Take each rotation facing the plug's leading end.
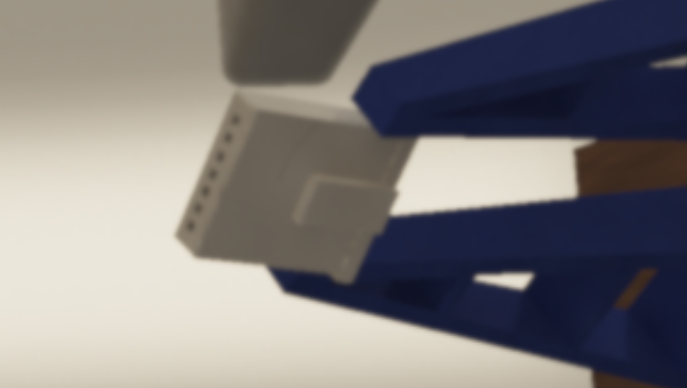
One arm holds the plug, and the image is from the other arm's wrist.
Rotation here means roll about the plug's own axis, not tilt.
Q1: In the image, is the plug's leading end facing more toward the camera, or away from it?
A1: toward
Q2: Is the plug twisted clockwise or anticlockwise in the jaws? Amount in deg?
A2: anticlockwise, 14.1 degrees
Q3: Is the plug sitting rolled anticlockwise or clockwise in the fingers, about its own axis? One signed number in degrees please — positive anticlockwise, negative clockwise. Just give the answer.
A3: 14.1
